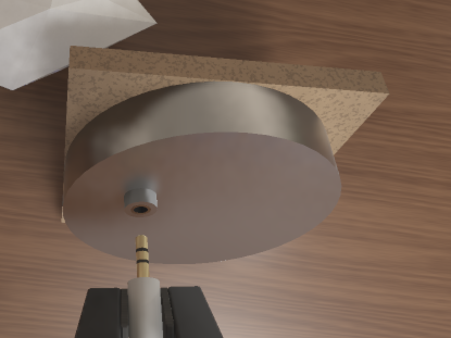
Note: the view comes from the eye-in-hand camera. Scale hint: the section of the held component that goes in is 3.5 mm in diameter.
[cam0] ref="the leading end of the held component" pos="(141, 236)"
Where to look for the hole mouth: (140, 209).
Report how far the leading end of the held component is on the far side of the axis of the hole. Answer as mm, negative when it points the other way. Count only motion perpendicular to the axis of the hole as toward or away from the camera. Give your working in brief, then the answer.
Tip at (141, 236), hole at (140, 209)
Gap along the axis ≈ 7.9 mm
Pushed straight in, it lands at (140, 212)
Its miss has a component of 3.1 px away from the camera
Scale that way ≈ 1.56 px/mm
Offset = 3.1 / 1.56 = 2.0 mm
Final answer: 2.0
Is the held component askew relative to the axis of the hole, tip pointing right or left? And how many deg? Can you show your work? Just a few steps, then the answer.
Tip at (141, 236)
20 mm back along its center line: (144, 303)
If it were straight, that would be at (144, 303)
The difference has a component of 0.4 px right
At about 3.68 px/mm, that's 0.4 / 3.68 = 0.1 mm
Its rear end leans asin(0.1 / 20) = 0° that way
Final answer: 0 degrees
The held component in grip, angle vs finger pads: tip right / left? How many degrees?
0 degrees
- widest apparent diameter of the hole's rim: 14 px
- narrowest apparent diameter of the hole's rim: 7 px
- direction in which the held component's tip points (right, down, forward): [-0.02, -0.87, 0.50]
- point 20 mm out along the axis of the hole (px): (143, 273)
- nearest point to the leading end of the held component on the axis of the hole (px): (141, 233)
